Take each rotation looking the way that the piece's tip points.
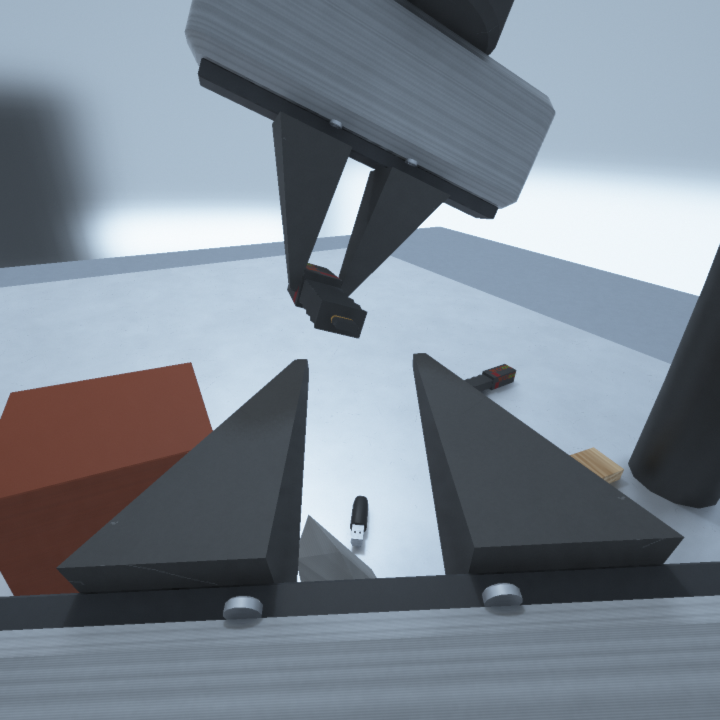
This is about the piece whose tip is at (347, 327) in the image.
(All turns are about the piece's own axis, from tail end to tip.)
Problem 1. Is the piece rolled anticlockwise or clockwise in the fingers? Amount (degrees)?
clockwise, 4°
